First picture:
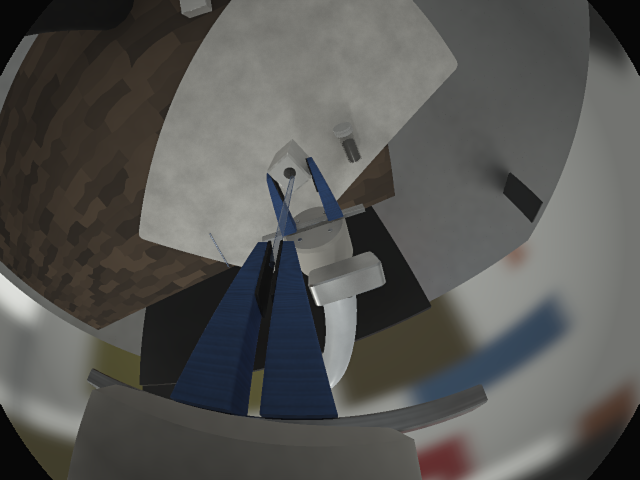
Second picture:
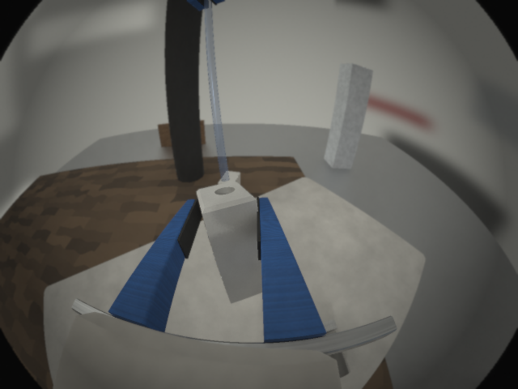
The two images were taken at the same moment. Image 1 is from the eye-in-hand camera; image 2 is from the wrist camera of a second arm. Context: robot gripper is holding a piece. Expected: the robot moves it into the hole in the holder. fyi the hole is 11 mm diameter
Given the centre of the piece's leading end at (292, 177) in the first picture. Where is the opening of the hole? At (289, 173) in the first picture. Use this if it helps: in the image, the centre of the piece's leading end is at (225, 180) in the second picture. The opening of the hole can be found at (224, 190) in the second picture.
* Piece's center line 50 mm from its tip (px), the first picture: (286, 201)
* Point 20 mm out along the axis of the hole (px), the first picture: (288, 181)
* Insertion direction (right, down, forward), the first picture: [-0.06, -0.59, 0.81]
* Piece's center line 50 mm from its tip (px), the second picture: (212, 80)
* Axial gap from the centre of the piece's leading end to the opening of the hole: 6.6 mm
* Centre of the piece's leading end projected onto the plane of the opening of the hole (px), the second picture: (227, 192)
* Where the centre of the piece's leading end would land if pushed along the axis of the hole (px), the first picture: (292, 175)

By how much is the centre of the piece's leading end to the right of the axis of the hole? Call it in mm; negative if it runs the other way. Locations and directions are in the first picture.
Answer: 3.1

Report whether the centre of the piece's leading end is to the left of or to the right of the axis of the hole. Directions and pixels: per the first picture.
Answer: Right

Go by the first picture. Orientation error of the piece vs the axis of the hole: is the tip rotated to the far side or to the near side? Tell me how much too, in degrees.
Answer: Far side, 2.0 deg

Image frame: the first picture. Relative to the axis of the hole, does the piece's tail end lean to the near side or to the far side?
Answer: Near side

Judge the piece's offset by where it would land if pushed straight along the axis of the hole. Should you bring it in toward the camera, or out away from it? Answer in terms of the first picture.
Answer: In toward the camera

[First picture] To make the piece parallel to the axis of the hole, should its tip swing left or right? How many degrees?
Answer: Left, 1.5 deg

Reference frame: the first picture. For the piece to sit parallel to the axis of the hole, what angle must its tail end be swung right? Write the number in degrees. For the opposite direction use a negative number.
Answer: 1.5

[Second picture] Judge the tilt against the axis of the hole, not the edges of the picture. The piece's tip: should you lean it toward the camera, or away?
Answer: away

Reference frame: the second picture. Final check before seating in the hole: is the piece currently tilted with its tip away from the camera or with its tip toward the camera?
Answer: It is tilted with its tip 2.5° toward the camera.
